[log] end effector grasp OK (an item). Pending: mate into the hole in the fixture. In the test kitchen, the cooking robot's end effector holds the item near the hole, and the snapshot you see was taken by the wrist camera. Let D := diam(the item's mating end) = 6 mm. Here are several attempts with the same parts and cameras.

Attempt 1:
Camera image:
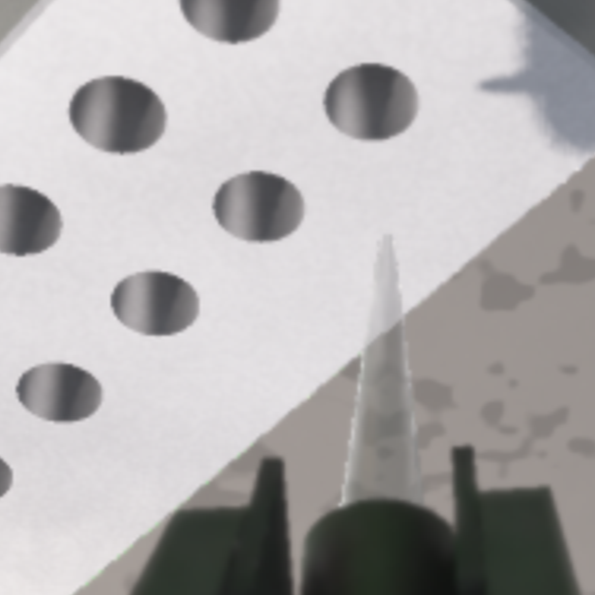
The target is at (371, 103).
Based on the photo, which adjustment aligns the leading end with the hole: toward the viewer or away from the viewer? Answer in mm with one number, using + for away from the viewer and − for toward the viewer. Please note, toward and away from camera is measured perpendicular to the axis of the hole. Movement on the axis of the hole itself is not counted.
1
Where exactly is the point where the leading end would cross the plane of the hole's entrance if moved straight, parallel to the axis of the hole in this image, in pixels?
(383, 95)
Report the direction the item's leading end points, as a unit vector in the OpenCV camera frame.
[-0.05, -0.66, 0.75]

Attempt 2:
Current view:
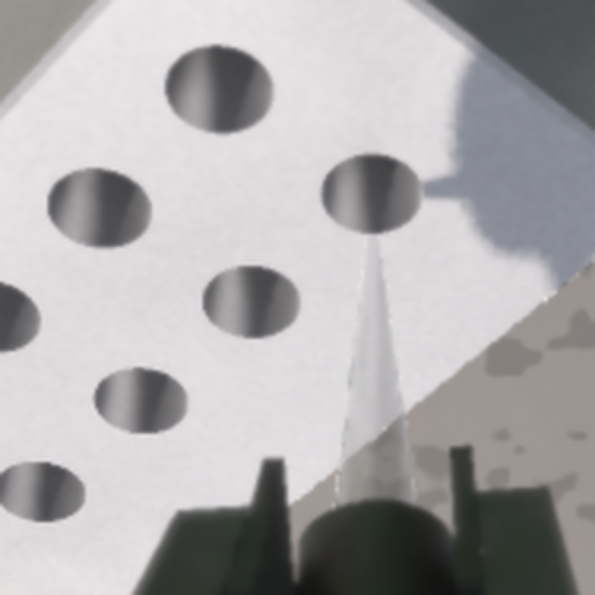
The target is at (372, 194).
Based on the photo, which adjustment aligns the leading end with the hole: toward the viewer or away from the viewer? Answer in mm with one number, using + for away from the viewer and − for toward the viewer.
0
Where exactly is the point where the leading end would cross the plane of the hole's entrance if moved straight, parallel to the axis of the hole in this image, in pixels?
(372, 194)
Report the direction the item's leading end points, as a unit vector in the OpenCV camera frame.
[-0.07, -0.66, 0.75]

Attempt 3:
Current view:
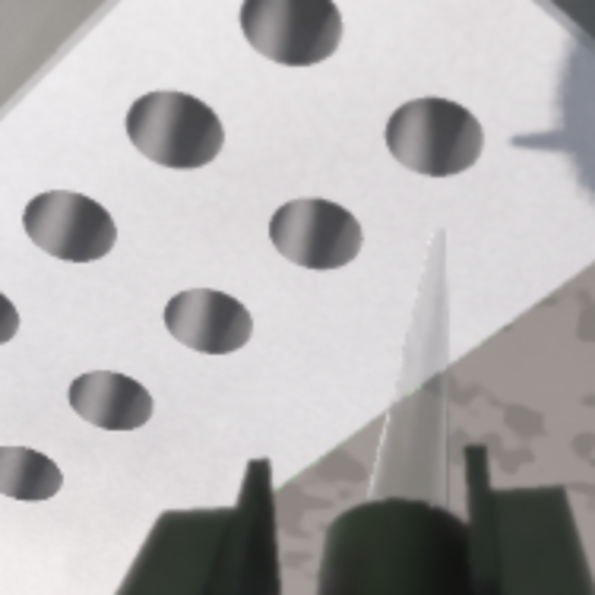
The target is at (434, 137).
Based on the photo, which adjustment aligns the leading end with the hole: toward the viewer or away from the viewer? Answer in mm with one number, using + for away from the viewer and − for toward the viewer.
0
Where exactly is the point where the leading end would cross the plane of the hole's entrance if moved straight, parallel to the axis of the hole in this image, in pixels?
(453, 141)
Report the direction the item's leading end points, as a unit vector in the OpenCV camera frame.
[0.04, -0.68, 0.74]

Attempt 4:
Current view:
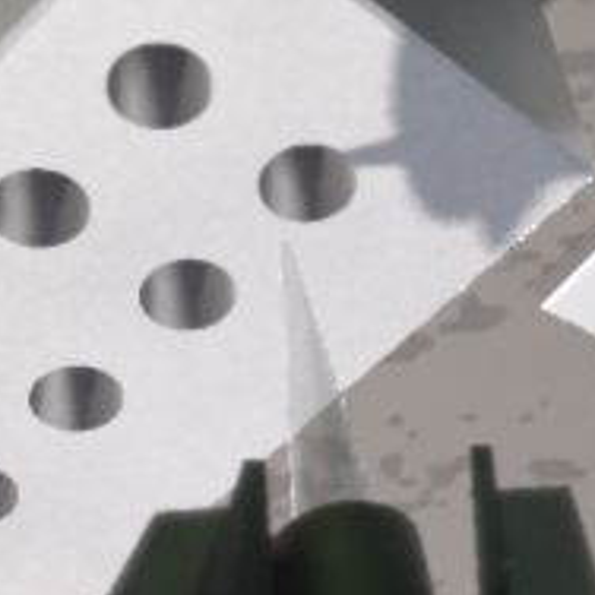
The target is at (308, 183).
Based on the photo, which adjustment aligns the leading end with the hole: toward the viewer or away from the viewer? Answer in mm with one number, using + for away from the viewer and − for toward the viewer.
2
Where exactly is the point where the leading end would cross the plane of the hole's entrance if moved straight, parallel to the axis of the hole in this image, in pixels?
(274, 168)
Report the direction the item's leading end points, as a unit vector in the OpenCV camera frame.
[-0.22, -0.65, 0.72]

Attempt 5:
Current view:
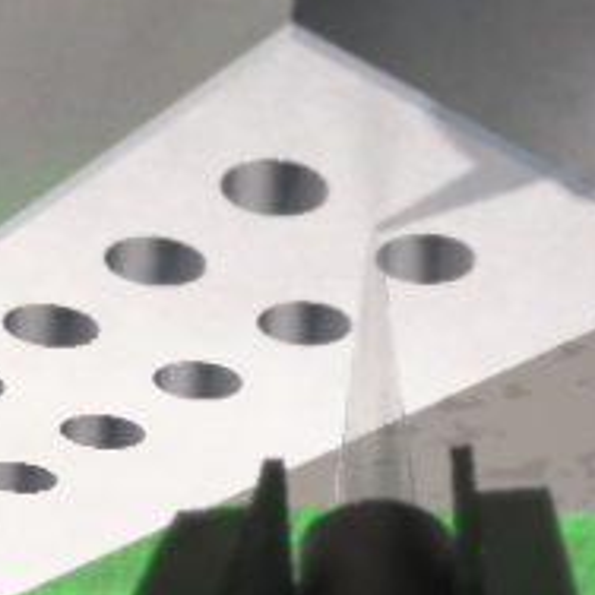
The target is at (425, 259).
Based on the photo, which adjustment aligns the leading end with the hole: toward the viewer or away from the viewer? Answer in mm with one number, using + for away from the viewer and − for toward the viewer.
4
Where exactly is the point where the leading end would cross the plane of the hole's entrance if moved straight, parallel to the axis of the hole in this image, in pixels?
(373, 230)
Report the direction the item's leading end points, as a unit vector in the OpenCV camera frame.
[-0.07, -0.66, 0.75]

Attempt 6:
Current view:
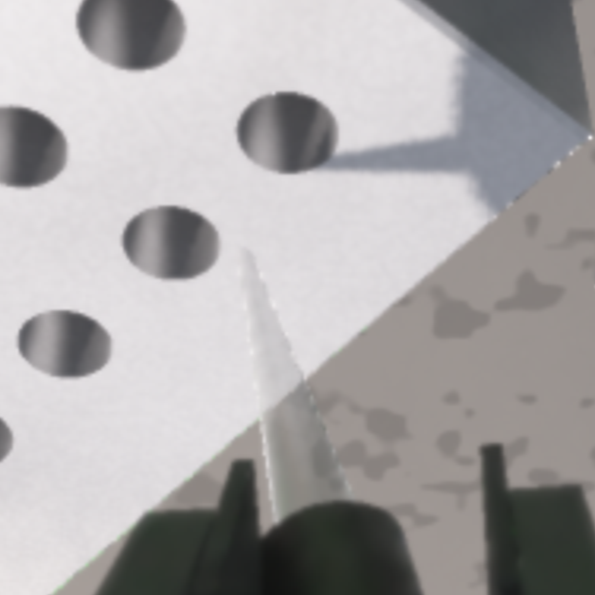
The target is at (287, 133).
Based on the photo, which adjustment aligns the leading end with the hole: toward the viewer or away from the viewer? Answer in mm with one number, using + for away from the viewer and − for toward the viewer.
-4
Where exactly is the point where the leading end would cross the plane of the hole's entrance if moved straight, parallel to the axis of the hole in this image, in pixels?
(250, 169)
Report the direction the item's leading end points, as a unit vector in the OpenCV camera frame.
[-0.28, -0.63, 0.72]

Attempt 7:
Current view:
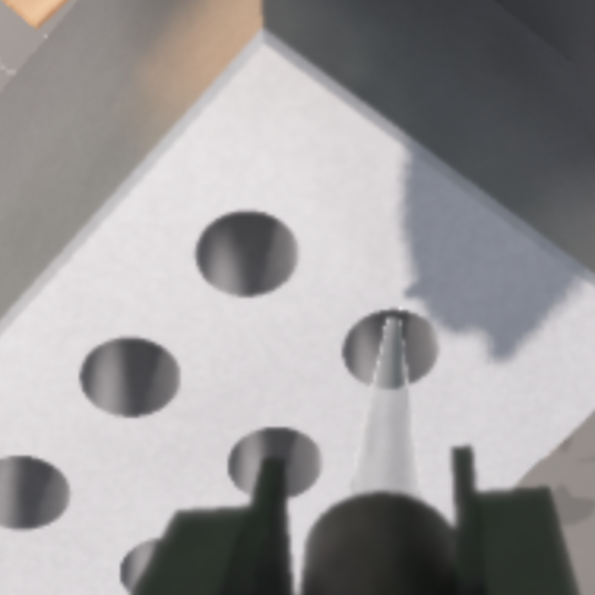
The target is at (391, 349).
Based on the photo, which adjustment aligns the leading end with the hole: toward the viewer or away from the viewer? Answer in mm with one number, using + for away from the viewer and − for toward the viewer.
5
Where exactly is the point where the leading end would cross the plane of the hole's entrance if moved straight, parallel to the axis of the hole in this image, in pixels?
(389, 297)
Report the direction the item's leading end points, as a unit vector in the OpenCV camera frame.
[-0.05, -0.47, 0.88]

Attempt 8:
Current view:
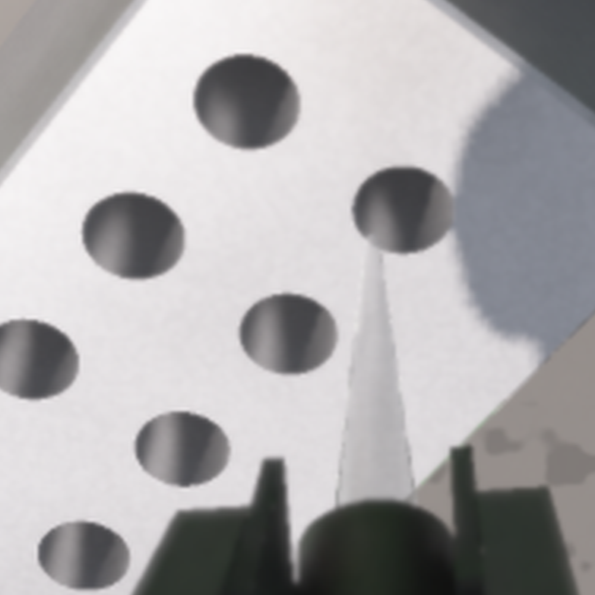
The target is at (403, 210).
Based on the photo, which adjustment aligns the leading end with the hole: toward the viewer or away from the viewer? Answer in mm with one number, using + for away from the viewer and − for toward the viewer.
0
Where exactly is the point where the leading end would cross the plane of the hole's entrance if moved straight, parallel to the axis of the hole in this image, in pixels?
(373, 209)
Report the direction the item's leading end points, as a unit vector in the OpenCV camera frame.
[-0.07, -0.66, 0.75]
